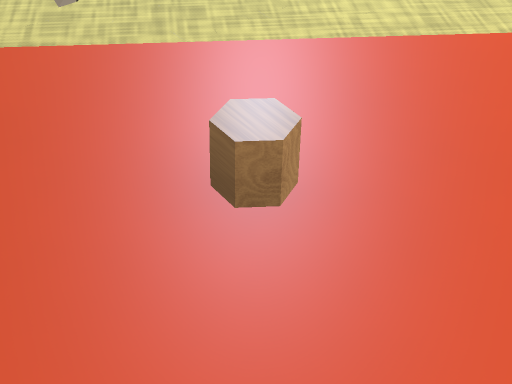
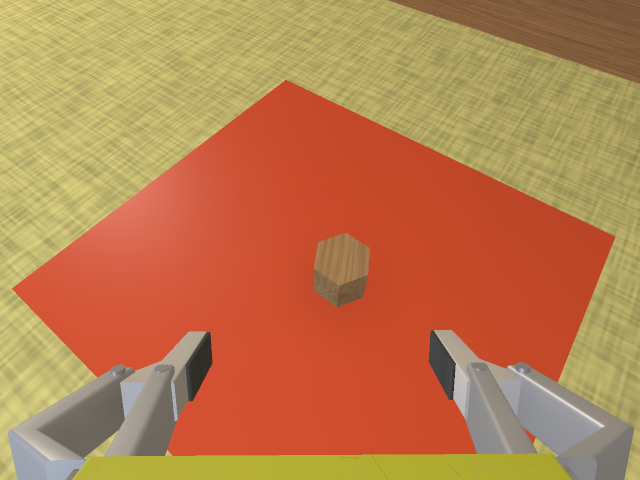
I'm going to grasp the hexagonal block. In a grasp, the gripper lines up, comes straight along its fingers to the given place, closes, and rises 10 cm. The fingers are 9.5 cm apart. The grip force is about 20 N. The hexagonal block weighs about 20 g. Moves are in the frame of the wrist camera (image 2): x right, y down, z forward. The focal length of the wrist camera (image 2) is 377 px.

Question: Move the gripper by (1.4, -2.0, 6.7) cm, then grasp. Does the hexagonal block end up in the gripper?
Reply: No.
